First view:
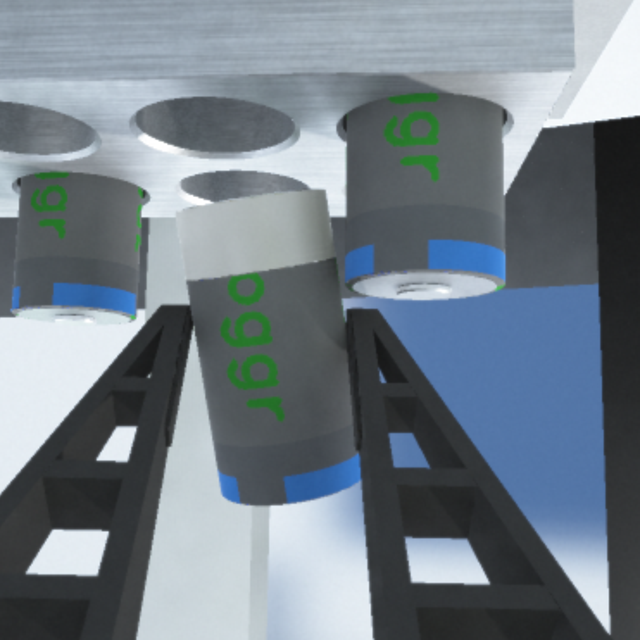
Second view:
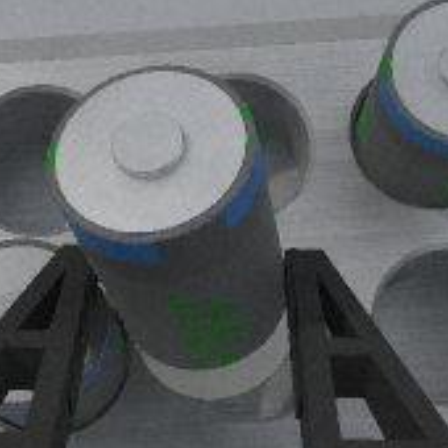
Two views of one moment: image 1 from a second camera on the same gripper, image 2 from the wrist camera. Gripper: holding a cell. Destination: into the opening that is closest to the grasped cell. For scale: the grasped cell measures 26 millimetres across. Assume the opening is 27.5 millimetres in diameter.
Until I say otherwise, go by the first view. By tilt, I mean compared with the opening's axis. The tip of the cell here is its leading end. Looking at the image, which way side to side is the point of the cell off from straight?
Left

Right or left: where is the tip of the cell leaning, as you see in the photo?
left

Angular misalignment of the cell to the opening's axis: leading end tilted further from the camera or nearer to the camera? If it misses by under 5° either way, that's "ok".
Nearer

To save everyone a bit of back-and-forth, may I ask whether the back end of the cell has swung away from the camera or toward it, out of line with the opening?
Away
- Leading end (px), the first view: (250, 199)
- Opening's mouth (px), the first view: (215, 131)
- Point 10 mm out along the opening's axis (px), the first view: (213, 187)
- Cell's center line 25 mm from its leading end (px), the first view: (272, 343)
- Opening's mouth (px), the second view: (251, 338)
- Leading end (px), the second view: (215, 324)
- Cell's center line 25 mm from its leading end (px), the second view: (187, 249)
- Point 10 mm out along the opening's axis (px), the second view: (254, 327)
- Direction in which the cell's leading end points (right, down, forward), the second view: [0.16, 0.48, 0.86]
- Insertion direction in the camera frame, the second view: [0.00, 0.25, 0.97]
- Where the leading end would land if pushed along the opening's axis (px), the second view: (215, 337)
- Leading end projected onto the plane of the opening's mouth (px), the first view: (252, 132)

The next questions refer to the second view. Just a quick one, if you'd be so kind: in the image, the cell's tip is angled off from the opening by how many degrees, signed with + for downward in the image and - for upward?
+14.3°
